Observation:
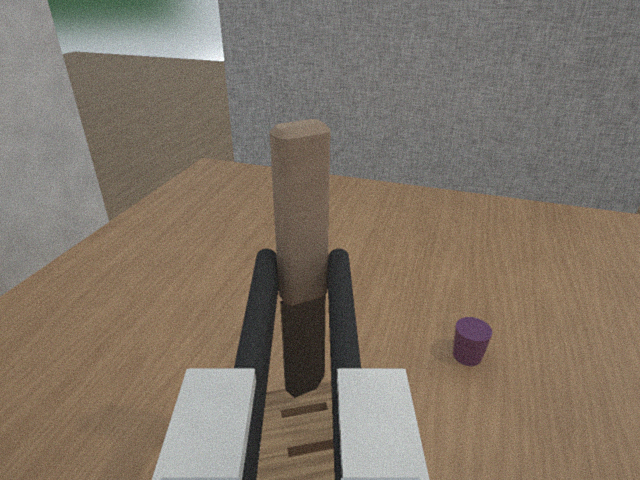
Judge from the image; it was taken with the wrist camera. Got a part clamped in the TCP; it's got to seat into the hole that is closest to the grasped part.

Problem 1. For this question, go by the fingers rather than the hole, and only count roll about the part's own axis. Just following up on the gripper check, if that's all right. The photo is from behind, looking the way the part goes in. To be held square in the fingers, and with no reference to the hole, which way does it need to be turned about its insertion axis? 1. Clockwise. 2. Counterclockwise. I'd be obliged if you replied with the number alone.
1
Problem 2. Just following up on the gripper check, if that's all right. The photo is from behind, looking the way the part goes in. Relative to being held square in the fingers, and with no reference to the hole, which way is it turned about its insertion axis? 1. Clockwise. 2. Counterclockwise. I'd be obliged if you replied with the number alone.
2
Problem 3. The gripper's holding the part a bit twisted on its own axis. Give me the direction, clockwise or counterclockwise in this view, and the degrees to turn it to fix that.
Clockwise, 27°
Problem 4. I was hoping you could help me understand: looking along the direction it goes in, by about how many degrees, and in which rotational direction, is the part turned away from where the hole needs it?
15° counterclockwise
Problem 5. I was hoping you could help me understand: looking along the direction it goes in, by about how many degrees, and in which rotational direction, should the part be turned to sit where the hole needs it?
15° clockwise
